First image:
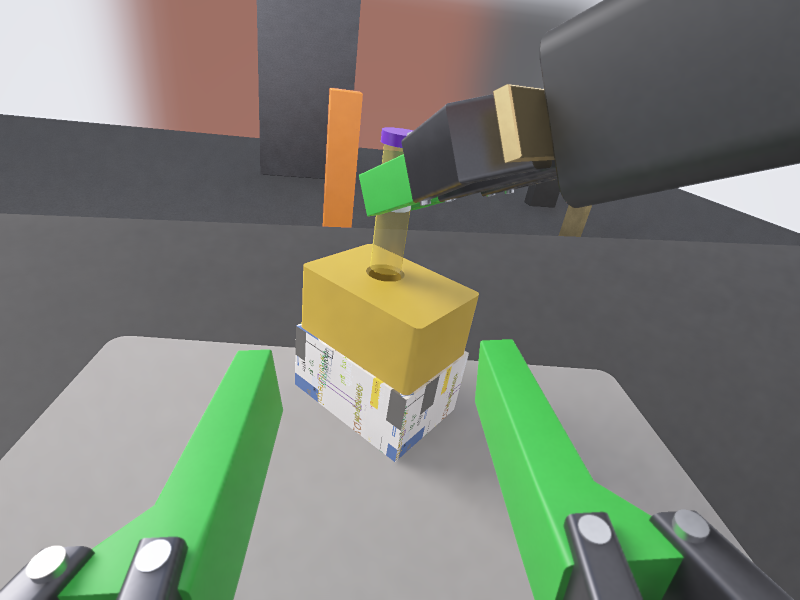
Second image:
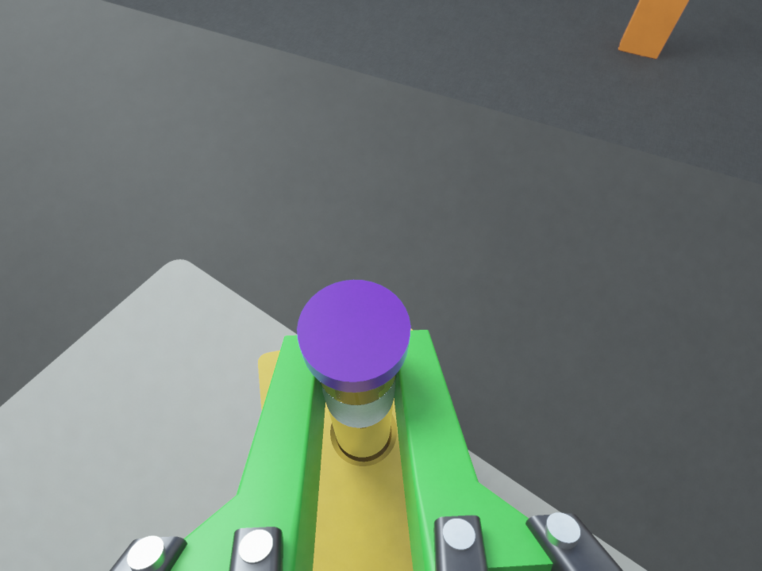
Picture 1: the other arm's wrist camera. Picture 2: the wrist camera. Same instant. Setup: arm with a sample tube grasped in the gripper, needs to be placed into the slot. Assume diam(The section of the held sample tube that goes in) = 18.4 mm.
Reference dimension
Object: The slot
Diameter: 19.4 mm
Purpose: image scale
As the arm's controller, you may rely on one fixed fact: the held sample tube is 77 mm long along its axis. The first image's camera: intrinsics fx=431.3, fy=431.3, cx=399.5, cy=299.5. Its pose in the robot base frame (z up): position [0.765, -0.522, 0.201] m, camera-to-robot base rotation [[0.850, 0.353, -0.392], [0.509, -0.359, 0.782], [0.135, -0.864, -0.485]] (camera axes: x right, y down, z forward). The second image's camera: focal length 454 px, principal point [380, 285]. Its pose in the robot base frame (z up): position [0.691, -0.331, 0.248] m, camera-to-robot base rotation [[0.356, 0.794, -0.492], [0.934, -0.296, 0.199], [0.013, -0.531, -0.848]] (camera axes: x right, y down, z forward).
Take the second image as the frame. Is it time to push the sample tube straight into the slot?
Yes. It's lined up and straight, so guide it straight in.

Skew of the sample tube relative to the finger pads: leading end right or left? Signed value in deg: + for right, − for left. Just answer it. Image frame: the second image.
0
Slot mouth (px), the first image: [385, 272]
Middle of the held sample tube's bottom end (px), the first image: [385, 268]
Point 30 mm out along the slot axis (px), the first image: [391, 224]
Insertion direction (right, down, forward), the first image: [-0.14, 0.86, 0.48]
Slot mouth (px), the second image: [363, 431]
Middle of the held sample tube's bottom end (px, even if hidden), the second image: [362, 429]
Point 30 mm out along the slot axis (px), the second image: [361, 403]
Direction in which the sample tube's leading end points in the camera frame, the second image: [-0.01, 0.53, 0.85]
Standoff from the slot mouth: 2.5 mm
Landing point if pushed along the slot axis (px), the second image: [362, 431]
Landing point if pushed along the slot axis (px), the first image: [385, 272]
